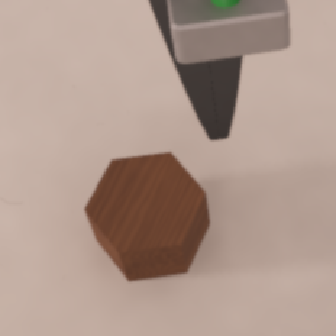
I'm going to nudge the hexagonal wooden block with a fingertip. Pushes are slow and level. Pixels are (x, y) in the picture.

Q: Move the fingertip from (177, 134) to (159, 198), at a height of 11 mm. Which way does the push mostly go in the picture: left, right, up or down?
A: down

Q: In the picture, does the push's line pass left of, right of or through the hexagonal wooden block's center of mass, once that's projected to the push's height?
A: Through it

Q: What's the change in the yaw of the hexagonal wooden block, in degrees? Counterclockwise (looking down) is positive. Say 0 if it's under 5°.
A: 0
